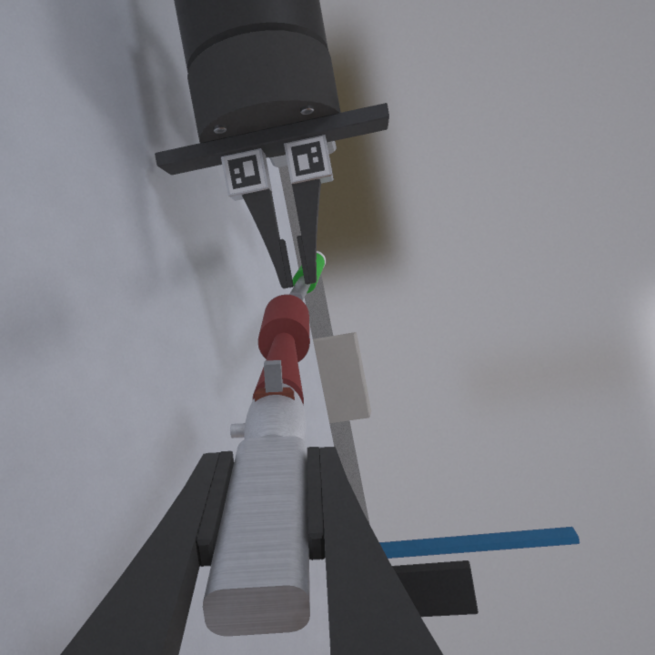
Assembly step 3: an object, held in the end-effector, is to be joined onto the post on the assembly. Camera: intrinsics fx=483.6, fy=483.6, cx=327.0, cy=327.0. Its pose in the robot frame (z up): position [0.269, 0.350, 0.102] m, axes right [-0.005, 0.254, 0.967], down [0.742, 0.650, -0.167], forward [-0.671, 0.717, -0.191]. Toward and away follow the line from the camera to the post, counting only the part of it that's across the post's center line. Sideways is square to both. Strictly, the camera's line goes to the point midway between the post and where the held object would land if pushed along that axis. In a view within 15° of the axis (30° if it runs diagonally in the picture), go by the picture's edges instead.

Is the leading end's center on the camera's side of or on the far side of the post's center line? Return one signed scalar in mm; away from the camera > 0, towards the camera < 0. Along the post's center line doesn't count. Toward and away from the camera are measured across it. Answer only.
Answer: -2.5

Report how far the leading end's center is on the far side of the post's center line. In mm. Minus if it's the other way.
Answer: -2.5

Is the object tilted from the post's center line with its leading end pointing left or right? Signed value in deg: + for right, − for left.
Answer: -7.0

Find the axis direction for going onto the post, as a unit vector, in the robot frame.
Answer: [-0.86, 0.51, -0.07]

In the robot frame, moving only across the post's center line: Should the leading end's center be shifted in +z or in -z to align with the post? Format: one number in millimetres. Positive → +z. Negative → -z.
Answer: -1.7

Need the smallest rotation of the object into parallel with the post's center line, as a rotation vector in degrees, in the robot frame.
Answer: [3, 5, -4]

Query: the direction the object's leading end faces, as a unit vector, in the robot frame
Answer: [-0.88, 0.44, -0.17]
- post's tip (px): (295, 299)
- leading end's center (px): (286, 315)
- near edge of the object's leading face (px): (296, 296)
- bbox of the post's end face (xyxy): [287, 291, 302, 306]
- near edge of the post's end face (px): (298, 292)
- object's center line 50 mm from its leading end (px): (279, 385)
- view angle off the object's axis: 18.6°
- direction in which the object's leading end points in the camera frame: [-0.05, -0.34, 0.94]
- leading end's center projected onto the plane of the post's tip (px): (298, 293)
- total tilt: 7.0°
